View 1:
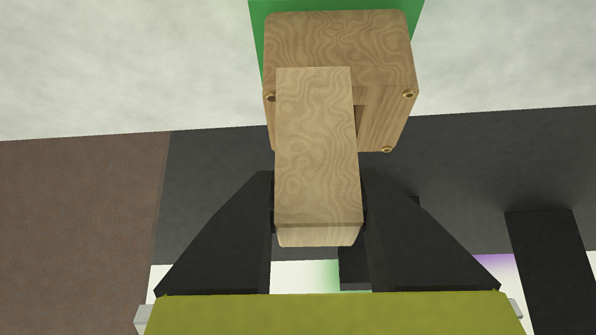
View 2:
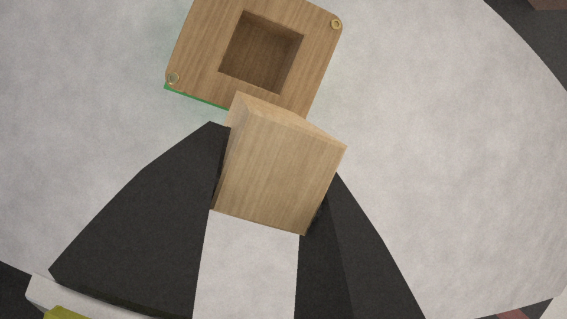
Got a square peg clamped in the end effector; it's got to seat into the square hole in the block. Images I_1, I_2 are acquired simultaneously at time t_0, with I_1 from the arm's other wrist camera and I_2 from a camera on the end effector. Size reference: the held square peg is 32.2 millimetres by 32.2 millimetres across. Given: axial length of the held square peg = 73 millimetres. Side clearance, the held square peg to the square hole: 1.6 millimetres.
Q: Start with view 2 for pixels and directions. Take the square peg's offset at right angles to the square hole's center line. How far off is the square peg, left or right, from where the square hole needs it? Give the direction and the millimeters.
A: 4.8 mm left

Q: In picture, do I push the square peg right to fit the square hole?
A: Yes

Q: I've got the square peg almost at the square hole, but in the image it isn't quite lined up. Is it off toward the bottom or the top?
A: bottom
